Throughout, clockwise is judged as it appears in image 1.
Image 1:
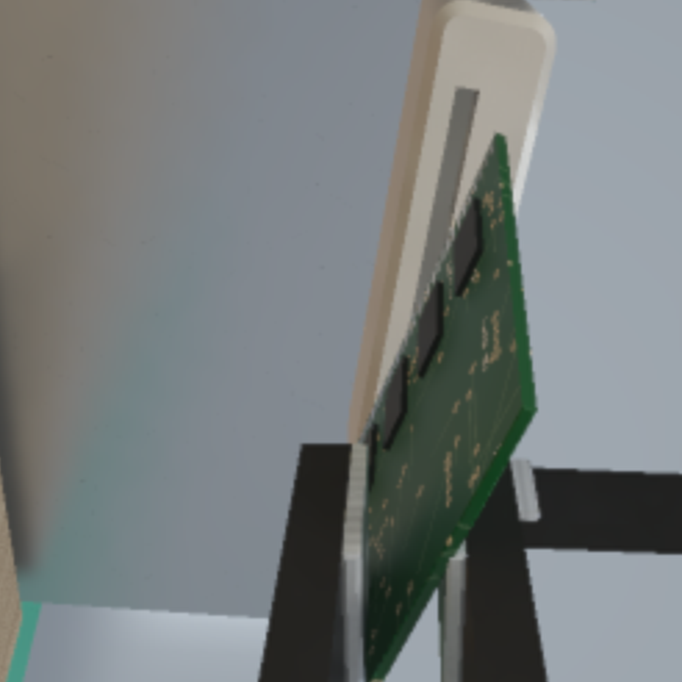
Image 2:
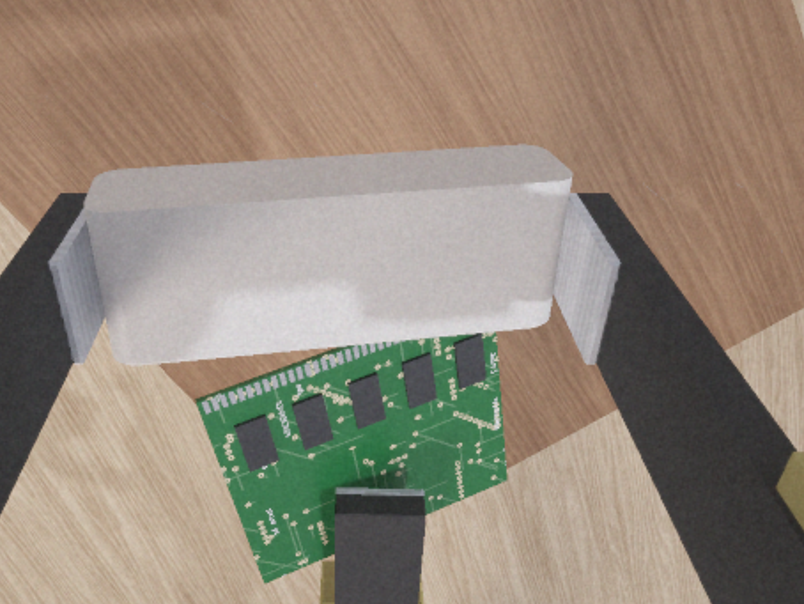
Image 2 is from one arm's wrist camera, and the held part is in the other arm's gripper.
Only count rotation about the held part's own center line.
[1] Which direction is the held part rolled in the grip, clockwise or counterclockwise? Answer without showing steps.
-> Clockwise
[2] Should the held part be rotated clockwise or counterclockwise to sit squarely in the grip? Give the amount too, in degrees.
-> 20 degrees counterclockwise
